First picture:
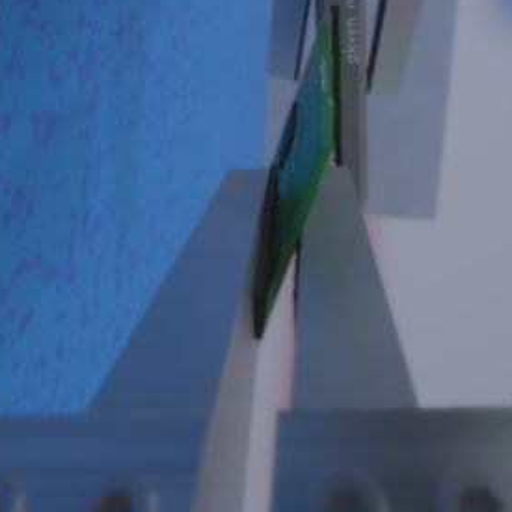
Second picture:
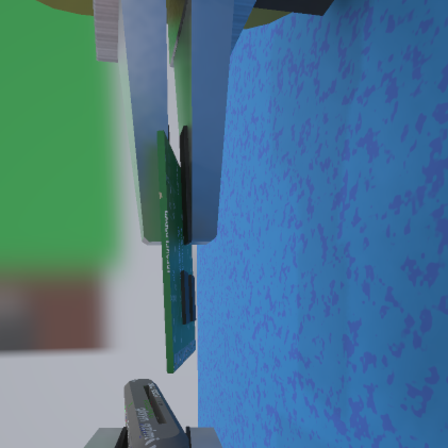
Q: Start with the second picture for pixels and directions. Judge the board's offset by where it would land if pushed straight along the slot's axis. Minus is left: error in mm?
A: 9 mm
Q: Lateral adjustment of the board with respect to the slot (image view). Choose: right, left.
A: Left
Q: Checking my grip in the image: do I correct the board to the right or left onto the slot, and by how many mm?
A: Left, 9 mm
